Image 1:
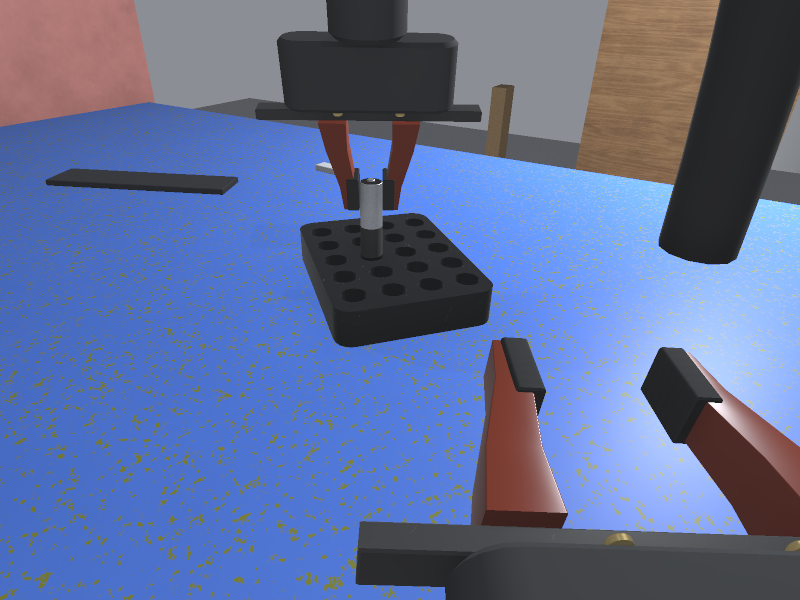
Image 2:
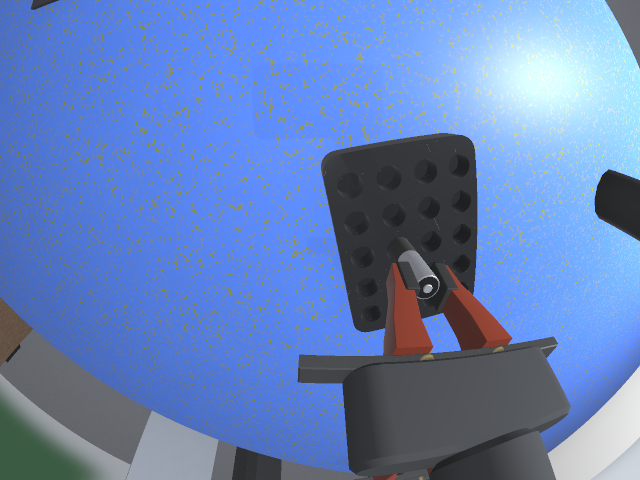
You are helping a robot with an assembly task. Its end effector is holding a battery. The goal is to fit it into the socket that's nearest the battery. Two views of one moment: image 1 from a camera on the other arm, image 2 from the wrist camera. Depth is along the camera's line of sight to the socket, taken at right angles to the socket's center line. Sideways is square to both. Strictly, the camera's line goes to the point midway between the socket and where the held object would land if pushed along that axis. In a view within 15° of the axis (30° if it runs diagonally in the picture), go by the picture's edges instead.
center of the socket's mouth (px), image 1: (371, 255)
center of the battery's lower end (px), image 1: (371, 254)
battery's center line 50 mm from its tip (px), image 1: (371, 181)
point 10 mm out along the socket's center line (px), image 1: (371, 241)
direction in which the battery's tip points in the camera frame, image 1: [-0.02, 0.86, 0.51]
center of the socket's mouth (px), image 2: (397, 249)
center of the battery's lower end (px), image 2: (398, 246)
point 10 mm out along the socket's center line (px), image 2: (402, 256)
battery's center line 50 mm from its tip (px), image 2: (427, 288)
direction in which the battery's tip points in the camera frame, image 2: [-0.05, -0.40, 0.92]
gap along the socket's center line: 0.1 mm
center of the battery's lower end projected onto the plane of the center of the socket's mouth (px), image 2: (398, 246)
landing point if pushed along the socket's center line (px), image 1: (371, 254)
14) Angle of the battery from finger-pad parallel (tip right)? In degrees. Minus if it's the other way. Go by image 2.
-0.5
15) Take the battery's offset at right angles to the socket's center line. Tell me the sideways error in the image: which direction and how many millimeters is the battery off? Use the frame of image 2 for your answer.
Right, 1.6 mm
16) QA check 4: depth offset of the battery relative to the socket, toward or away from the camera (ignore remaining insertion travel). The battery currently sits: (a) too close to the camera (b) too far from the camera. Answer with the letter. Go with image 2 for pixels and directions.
a
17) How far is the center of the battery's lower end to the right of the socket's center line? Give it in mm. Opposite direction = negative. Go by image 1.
0.3
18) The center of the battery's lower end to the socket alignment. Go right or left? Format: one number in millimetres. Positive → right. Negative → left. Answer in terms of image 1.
-0.3
